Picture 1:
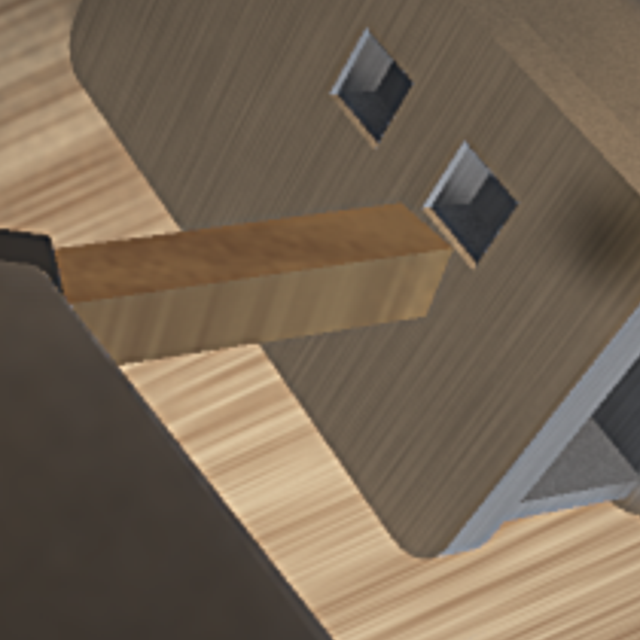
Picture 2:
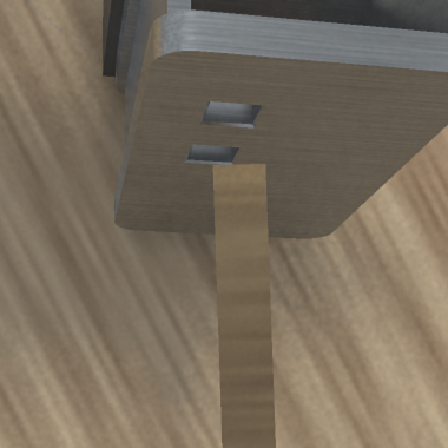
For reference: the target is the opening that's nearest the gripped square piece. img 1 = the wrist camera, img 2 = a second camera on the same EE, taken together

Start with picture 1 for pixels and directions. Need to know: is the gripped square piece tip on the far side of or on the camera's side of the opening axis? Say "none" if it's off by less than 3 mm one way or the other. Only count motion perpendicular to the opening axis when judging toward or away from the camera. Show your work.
Picture 1: tip at x=413, y=259, opening at x=468, y=205
Picture 2: tip at x=238, y=173, opening at x=232, y=115
Let g be the gap along the axis, d the offset away from picture 1's camera, and s the offset downward in picture 1
s ≈ 4.1 mm
In picture 1 it looks 4.8 mm out along the axis: 0.72 g + 0.69 d - 0.01 s = 4.8
In picture 2 it looks 0.9 mm across the axis (right is positive): 0.61 d + 0.79 s = 0.9
Solving: g = 10.4 mm, d = -3.8 mm
So: camera's side
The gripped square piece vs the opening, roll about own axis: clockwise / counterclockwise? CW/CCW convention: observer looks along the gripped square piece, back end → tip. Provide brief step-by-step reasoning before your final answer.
Across its tip, its midline runs from x=400, y=292 to x=426, y=225
Matched to the opening, that would run from x=395, y=287 to x=431, y=229
So it's rolled about 10° counterclockwise
So: counterclockwise
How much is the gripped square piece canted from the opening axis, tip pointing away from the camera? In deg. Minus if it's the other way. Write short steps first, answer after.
If it were straight, the gripped square piece would be seen about 48° from end-on
It's seen about 49° from end-on
Its back end leans 49 - 48 = 1° away from the camera, so its tip points towards the camera
So: -1
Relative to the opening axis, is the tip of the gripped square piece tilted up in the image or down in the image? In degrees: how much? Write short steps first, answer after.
Tip at x=413, y=259
30 mm back along its center line: x=112, y=303
If it were straight, that would be at x=116, y=294
The difference has a component of 8.5 px down in the image
At about 12.61 px/mm, that's 8.5 / 12.61 = 0.7 mm
Its back end leans asin(0.7 / 30) = 1° that way, so its tip points up in the image
So: up, 1°
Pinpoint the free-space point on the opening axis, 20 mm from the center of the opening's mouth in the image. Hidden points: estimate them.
x=288, y=224
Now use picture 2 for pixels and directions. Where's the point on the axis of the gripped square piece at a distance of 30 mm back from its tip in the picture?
x=246, y=390
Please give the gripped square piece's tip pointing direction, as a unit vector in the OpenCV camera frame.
[-0.03, -1.00, 0.07]
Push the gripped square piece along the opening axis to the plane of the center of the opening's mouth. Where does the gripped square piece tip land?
x=238, y=98
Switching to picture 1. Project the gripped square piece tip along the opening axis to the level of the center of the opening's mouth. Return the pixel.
x=506, y=248
